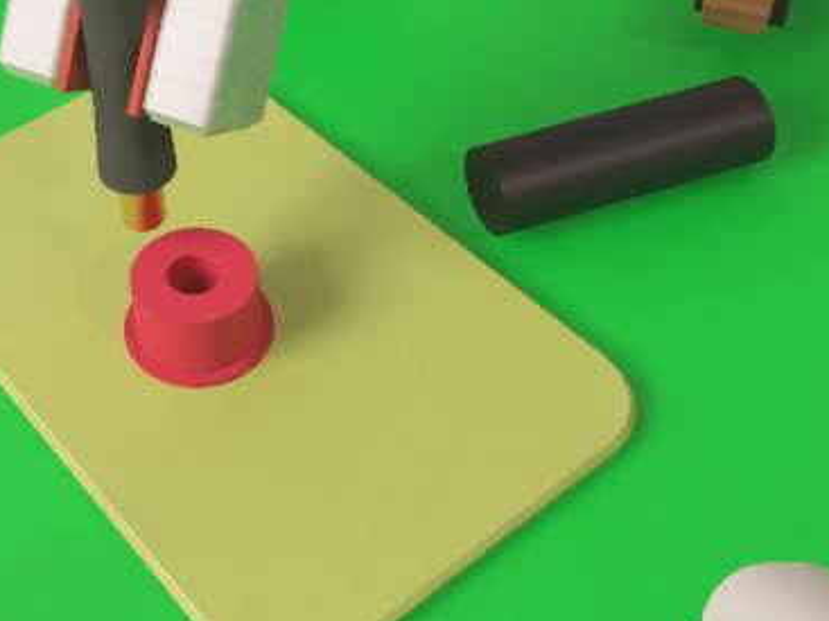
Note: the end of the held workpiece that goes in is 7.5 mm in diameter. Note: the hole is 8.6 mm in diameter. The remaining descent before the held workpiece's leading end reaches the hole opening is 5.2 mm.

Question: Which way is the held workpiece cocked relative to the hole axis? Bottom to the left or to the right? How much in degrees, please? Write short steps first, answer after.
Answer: Bottom at (143, 216)
30 mm back along its center line: (125, 70)
If it were straight, that would be at (125, 70)
The difference has a component of 0.0 px to the right
At about 6.75 px/mm, that's 0.0 / 6.75 = 0.0 mm
Its tail end leans asin(0.0 / 30) = 0° that way
=> 0 degrees
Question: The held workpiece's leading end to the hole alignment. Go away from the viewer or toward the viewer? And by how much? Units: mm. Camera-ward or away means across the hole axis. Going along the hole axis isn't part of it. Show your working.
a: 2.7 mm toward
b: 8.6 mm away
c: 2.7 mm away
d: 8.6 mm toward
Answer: Bottom at (143, 216), hole at (193, 273)
Gap along the axis ≈ 5.2 mm
Pushed straight in, it lands at (146, 239)
Its miss has a component of 39.4 px away from the viewer
Scale that way ≈ 4.56 px/mm
Offset = 39.4 / 4.56 = 8.6 mm
=> d
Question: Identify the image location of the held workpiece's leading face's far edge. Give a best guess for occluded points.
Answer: (142, 199)
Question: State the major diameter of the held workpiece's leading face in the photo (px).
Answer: 47
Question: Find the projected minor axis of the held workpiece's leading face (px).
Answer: 33
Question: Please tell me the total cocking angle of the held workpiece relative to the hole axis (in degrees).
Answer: 0
